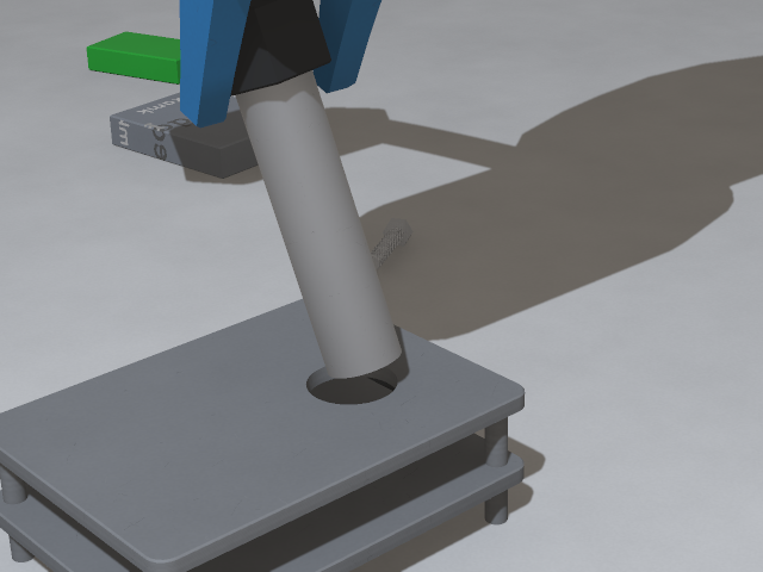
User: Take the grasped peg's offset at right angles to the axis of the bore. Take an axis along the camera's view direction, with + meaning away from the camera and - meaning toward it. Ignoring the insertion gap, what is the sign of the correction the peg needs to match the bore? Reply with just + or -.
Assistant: +

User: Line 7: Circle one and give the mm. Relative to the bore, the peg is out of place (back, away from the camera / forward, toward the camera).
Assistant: Forward, toward the camera, 1.7 mm

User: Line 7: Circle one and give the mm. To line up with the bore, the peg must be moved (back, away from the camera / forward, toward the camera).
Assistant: Back, away from the camera, 1.7 mm

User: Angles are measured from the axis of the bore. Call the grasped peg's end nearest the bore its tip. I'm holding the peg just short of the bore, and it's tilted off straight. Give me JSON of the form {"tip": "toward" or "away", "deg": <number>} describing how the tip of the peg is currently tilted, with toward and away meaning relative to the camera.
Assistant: {"tip": "toward", "deg": 9}

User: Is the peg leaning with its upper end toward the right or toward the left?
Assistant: Its upper end is leaning toward the left.

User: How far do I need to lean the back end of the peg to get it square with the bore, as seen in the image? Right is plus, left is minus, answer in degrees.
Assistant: 15°

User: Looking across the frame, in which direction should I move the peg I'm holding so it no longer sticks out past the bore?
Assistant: To the left.

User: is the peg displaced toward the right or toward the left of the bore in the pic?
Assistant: toward the right
